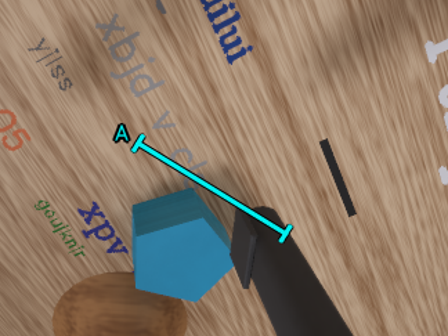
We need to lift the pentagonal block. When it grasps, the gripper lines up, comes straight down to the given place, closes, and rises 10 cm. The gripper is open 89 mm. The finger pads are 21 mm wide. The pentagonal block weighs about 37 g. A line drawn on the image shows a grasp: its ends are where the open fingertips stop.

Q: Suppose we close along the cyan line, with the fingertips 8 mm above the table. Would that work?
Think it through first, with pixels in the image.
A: Open fingertips: (138, 143) and (285, 233)
Way in: clear.
The fingers overlap it by 17 mm from their tips.
They meet a corner or a slope.
That's too steep for friction to hold.
Answer: No.
